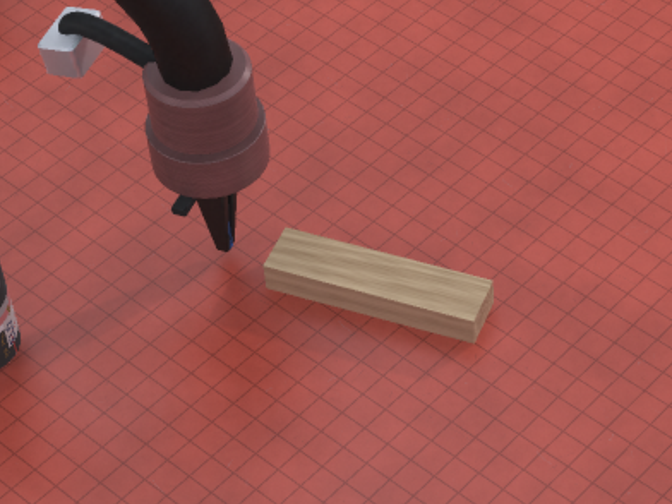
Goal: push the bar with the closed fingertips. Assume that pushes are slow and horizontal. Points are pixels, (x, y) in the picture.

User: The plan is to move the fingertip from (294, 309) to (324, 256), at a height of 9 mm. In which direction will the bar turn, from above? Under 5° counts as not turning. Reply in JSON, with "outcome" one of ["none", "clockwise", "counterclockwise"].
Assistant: {"outcome": "clockwise"}
